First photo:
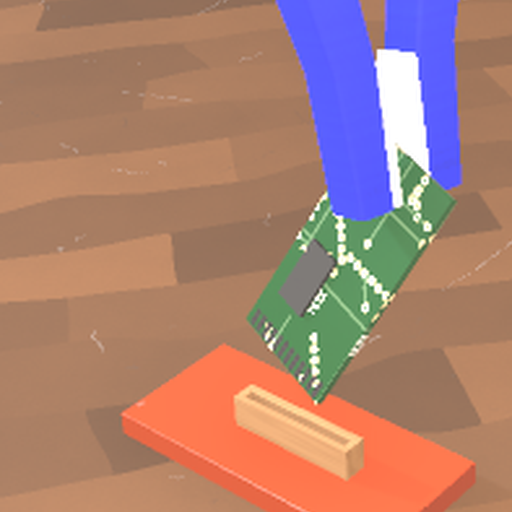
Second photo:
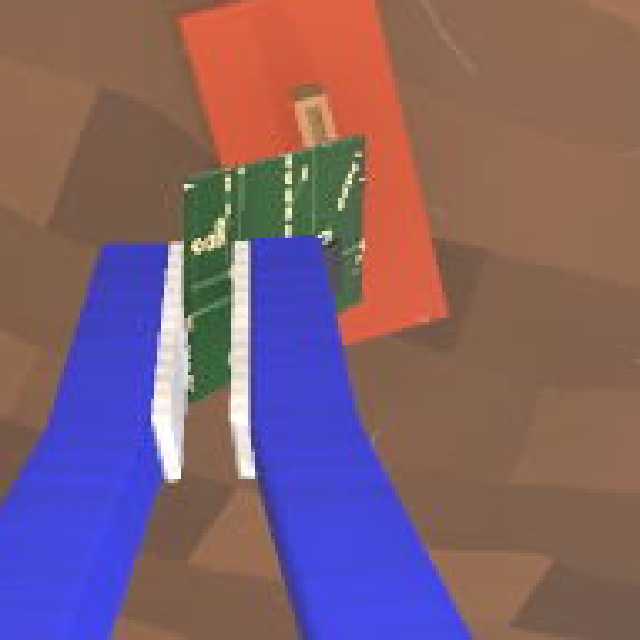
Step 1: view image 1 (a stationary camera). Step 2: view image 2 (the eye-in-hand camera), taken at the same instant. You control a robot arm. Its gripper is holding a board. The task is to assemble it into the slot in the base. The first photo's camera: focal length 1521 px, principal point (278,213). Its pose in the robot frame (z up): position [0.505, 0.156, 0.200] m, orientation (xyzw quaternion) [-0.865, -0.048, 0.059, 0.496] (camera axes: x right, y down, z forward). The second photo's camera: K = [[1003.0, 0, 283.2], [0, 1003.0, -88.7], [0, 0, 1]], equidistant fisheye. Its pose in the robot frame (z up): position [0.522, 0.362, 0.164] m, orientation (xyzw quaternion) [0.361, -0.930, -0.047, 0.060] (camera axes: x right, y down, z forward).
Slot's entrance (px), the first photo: (297,417)
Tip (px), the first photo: (282,361)
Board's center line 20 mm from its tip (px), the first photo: (335,280)
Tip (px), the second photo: (359,218)
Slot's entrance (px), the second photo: (330,180)
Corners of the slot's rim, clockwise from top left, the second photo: (305,109), (317,106), (354,246), (342,249)
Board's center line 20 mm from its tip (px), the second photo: (301,245)
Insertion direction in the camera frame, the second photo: [-0.08, -0.13, 0.99]
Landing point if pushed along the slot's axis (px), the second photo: (345,181)
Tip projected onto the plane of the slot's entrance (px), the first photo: (286,421)
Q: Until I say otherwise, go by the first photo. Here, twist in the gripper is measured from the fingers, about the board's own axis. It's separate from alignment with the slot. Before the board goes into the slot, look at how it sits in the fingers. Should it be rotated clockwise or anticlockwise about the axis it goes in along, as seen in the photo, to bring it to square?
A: It should be rotated anticlockwise.
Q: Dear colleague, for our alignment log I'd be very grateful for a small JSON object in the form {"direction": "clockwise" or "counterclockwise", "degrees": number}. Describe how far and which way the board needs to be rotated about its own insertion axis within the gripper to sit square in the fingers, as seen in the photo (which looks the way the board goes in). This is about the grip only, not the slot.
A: {"direction": "counterclockwise", "degrees": 5}
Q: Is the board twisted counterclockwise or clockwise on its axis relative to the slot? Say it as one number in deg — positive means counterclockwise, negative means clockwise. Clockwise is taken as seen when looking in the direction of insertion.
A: -13
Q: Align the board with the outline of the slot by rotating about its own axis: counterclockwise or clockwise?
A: Counterclockwise
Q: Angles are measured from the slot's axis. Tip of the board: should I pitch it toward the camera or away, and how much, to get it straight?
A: Away, 7°
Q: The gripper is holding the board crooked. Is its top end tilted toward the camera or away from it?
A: away
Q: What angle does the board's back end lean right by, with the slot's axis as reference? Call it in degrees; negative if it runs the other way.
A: 33
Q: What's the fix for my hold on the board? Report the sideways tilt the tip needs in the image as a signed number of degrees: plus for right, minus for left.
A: 33°
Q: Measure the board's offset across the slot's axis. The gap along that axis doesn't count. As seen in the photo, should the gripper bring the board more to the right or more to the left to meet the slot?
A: It should bring it more to the right.
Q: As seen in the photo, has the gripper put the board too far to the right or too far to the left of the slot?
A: It has put it too far to the left.
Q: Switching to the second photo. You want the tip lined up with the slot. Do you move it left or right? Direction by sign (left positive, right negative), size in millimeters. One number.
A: 2.3
